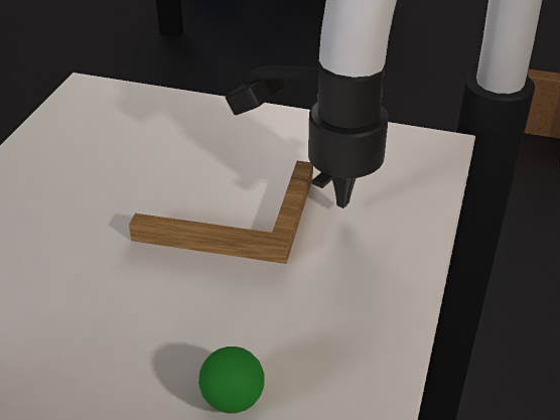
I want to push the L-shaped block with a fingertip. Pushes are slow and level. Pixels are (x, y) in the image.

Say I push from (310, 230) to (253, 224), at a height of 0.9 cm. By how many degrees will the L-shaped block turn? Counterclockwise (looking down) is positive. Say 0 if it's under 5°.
0
